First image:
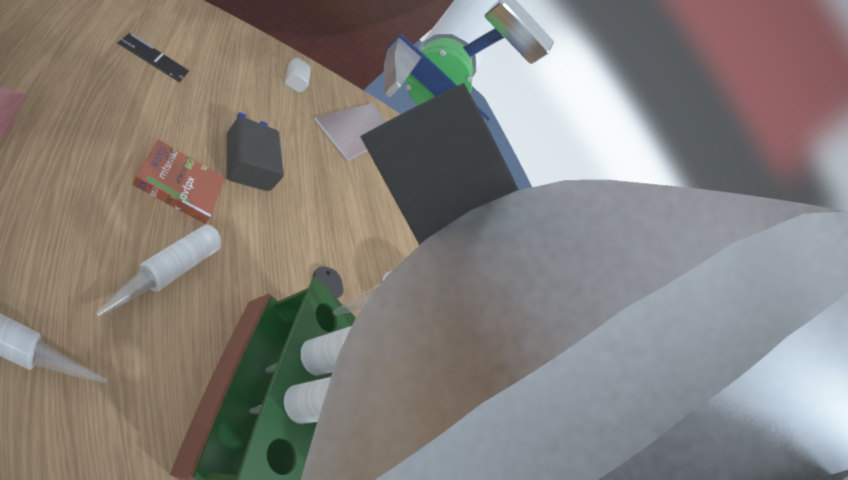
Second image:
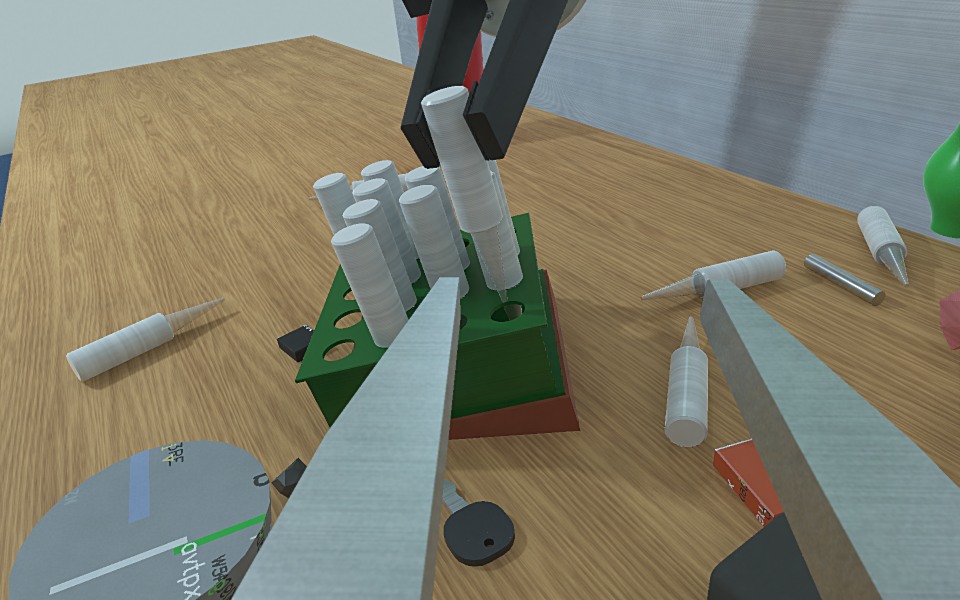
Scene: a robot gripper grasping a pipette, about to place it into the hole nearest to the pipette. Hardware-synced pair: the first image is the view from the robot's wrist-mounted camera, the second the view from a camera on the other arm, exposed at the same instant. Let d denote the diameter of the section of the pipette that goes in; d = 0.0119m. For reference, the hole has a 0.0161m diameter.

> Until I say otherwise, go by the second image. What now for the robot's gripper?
It's lined up and straight, so push it straight in.
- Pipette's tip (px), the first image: (334, 312)
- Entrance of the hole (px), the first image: (326, 317)
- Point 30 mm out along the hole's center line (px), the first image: (370, 301)
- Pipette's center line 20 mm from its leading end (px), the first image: (363, 301)
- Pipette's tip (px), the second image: (505, 300)
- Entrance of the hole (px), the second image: (507, 311)
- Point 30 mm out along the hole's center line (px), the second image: (489, 252)
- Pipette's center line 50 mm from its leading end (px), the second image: (474, 196)
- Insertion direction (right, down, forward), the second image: [0.26, 0.82, 0.50]
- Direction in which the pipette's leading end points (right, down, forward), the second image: [0.26, 0.82, 0.50]
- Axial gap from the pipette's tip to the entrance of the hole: 6.0 mm
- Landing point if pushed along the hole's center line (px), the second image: (508, 312)
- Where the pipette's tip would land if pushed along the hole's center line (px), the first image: (326, 315)
